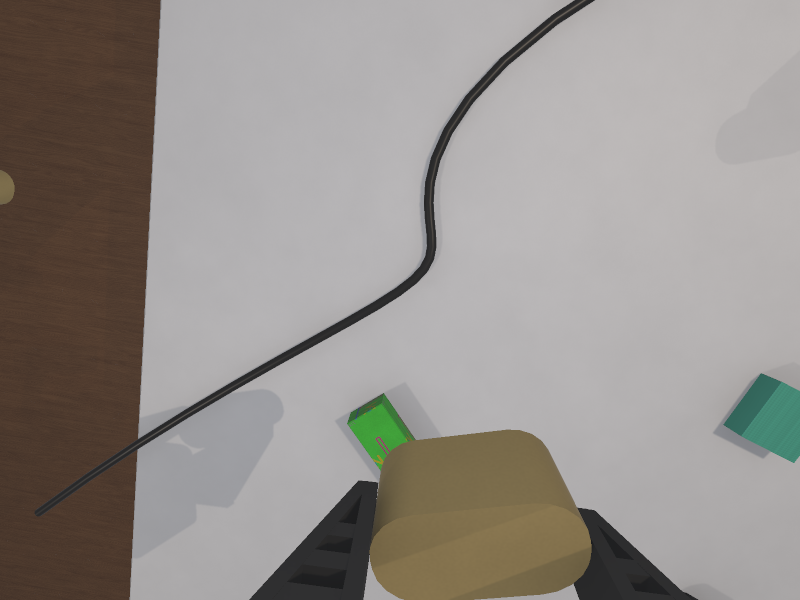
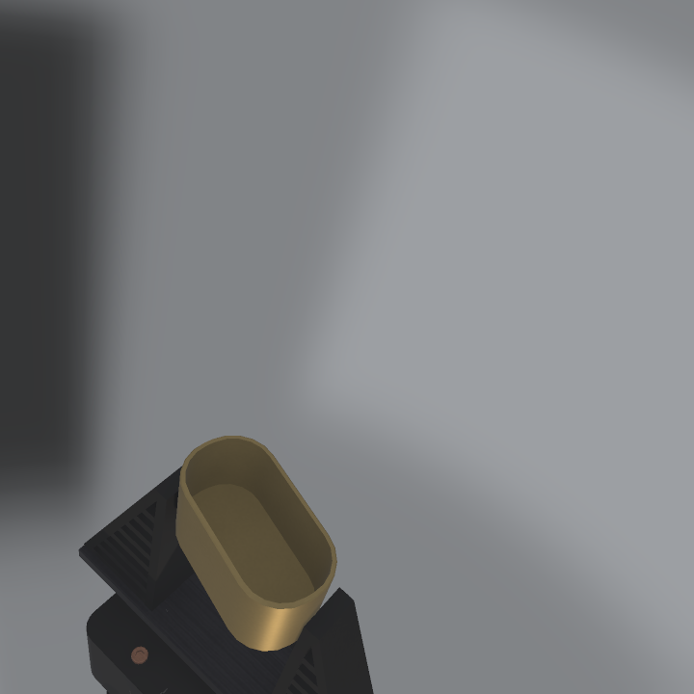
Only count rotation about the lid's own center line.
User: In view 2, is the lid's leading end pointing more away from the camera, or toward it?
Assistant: Toward
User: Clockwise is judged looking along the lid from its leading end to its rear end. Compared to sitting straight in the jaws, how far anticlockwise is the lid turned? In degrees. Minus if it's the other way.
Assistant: -15.7
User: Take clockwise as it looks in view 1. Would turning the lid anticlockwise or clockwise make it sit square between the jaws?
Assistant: Clockwise
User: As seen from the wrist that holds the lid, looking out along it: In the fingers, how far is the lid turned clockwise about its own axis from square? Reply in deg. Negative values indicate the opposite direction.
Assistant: -15.7
